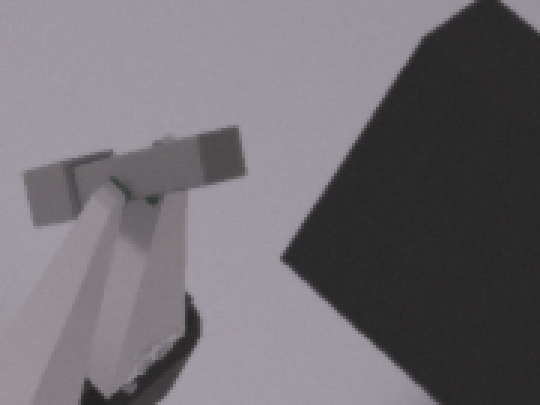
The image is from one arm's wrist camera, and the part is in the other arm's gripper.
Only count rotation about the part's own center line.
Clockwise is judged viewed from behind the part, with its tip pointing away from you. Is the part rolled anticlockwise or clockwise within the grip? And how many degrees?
22° anticlockwise
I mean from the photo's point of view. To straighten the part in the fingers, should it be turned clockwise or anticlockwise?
anticlockwise
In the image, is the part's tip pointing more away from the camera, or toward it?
toward
